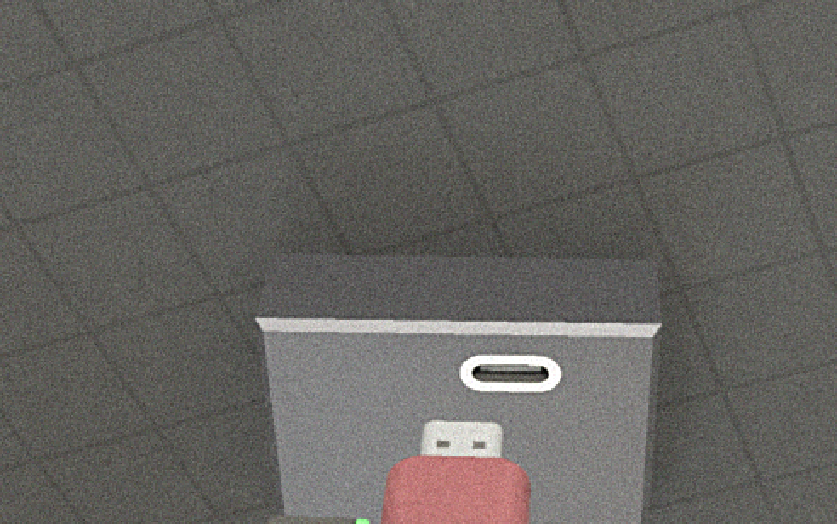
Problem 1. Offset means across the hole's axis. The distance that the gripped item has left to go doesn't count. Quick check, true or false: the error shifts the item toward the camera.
True
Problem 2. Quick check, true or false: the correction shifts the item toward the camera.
False
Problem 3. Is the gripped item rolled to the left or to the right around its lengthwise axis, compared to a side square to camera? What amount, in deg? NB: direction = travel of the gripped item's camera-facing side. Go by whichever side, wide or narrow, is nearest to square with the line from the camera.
3 degrees left
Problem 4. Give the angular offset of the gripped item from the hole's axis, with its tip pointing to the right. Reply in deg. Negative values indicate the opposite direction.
0
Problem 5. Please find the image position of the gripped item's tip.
[463, 428]
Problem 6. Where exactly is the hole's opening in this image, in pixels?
[510, 373]
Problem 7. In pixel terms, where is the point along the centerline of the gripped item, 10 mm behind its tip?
[456, 506]
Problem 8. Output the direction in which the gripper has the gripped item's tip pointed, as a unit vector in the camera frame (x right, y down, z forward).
[0.01, -0.51, 0.86]
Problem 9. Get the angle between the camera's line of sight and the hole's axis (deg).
45
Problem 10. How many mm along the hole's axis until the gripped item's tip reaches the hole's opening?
10 mm
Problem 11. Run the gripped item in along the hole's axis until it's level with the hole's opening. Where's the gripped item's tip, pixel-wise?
[468, 362]
